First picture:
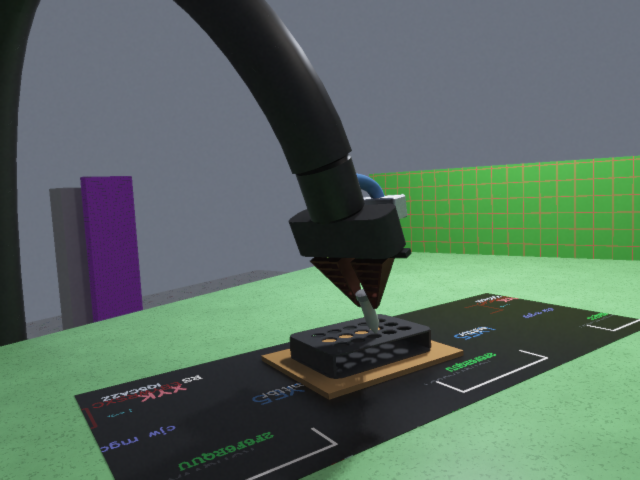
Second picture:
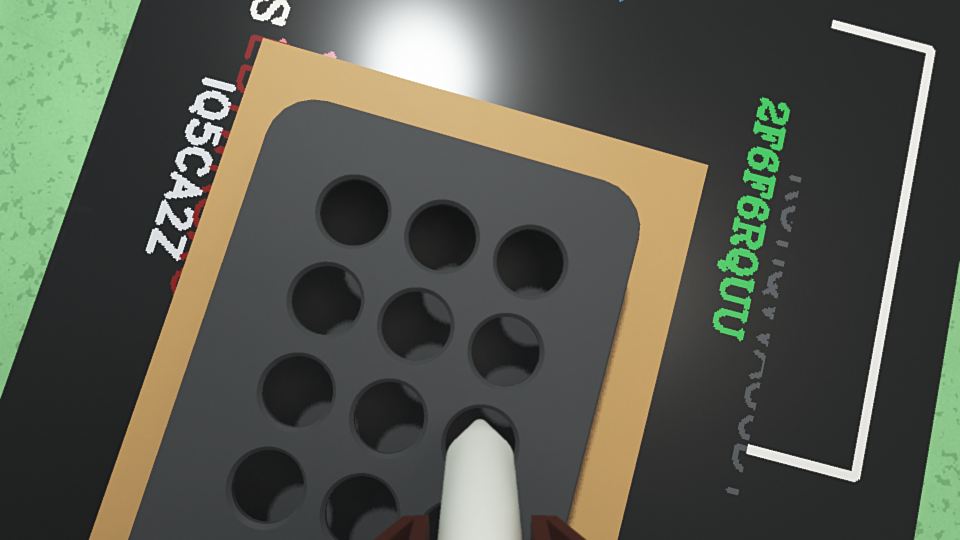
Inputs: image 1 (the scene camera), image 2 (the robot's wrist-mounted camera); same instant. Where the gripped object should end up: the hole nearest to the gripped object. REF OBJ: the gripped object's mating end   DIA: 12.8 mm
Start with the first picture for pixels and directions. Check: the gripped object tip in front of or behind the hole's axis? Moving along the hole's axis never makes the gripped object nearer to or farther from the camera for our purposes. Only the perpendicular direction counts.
behind
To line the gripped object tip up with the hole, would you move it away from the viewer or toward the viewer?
toward
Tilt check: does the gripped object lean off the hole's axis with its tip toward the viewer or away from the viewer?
away
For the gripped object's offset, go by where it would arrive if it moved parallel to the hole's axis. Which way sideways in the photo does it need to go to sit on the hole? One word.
left
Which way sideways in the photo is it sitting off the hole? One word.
right
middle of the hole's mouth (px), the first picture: (373, 335)
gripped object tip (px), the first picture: (376, 332)
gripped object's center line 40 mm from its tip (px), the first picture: (365, 299)
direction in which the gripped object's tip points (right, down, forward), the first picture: [0.30, 0.89, 0.34]
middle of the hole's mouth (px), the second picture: (480, 444)
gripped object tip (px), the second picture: (480, 426)
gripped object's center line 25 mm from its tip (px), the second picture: (480, 512)
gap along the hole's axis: 2.1 mm
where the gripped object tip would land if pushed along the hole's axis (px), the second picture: (479, 424)
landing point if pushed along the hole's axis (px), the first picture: (376, 334)
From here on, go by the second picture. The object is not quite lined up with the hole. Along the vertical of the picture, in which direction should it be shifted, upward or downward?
Downward
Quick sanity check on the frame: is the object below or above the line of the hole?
Above
